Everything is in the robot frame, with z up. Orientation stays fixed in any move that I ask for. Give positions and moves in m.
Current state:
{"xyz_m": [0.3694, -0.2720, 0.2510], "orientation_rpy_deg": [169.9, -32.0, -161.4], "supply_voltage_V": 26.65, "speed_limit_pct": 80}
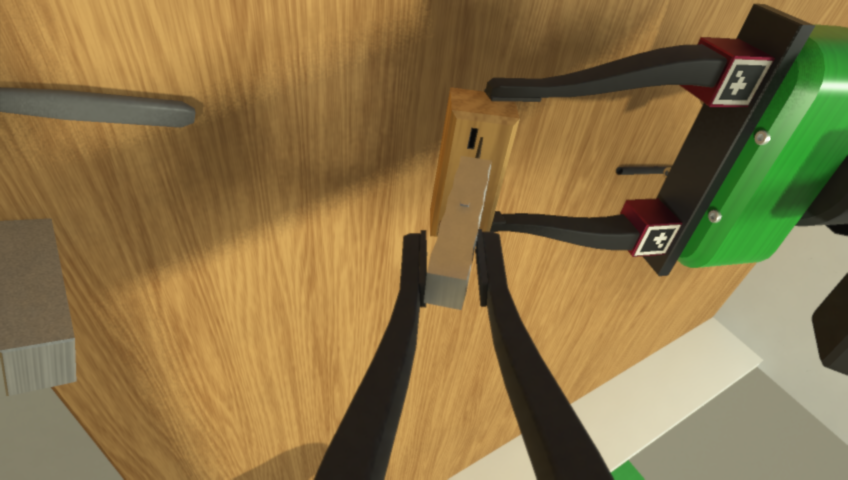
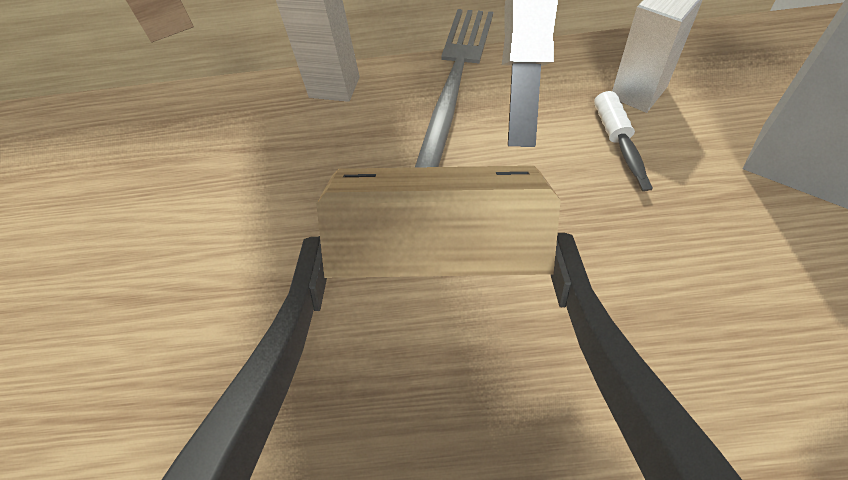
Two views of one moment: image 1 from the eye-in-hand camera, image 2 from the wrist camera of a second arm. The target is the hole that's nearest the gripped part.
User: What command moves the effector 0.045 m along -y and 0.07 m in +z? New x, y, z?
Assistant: [0.3694, -0.3170, 0.3210]
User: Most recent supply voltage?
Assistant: 26.65 V
